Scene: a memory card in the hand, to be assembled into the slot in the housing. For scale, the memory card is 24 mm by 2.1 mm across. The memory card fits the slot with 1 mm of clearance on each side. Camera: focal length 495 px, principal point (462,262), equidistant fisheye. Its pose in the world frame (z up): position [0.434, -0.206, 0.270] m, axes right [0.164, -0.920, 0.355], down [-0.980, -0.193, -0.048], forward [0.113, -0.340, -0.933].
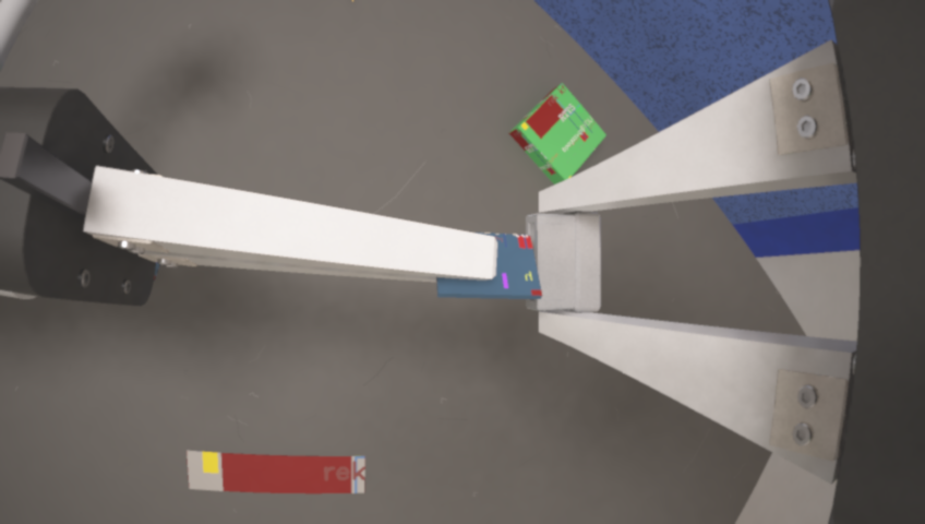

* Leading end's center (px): (535,266)
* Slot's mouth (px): (531,261)
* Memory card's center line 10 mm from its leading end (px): (505,264)
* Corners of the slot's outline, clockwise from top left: (528,223), (534,222), (534,301), (528,300)
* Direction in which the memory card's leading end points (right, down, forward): [0.98, 0.04, 0.17]
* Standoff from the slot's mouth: 0.0015 m
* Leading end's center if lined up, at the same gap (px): (527,261)
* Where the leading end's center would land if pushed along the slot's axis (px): (539,266)
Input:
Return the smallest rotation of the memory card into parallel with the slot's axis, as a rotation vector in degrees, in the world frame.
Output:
[7, 2, 2]
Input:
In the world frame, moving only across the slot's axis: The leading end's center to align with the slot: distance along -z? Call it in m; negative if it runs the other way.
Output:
0.0059
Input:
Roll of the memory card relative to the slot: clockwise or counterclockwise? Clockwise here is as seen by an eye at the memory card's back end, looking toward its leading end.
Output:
Counterclockwise
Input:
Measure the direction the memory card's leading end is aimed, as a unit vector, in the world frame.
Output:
[0.15, -0.97, 0.19]
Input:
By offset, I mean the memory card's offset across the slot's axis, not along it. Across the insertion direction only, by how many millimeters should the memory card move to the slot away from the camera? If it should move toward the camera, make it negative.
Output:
+6.0 mm
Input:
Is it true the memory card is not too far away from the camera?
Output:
Yes
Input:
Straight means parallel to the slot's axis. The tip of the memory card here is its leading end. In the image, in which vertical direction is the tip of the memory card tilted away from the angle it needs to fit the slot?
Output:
Down
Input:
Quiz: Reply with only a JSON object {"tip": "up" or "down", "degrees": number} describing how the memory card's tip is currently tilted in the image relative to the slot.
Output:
{"tip": "down", "degrees": 2.0}
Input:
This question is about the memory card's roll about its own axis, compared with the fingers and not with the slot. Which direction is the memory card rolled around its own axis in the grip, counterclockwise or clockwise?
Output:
Counterclockwise
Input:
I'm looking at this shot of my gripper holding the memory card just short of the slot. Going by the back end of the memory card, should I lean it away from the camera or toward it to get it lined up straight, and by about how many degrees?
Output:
Toward the camera, 7.3°
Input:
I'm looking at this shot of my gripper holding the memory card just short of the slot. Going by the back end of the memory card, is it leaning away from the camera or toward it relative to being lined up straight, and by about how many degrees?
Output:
Away from the camera, 7.3°
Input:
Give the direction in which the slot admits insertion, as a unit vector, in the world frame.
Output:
[0.19, -0.98, 0.06]
